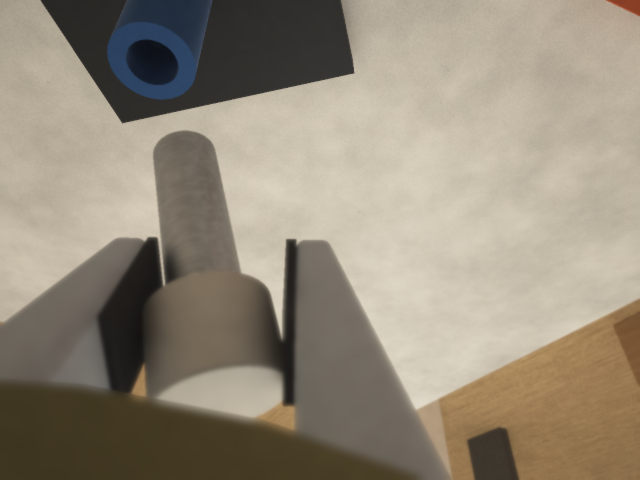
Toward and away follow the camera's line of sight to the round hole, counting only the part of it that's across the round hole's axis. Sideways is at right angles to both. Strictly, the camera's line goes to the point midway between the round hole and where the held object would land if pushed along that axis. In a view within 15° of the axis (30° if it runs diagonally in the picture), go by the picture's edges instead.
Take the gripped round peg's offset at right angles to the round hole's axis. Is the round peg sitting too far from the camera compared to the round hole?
No
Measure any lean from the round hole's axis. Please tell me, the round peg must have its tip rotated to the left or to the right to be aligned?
To the right.
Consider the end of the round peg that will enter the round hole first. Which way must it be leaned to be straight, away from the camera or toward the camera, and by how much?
Toward the camera, 6.2°
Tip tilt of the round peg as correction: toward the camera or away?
As correction, the tip should be tilted 6.2° toward the camera.
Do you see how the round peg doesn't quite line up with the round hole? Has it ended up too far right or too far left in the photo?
It's ended up too far right.
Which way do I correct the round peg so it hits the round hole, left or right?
left
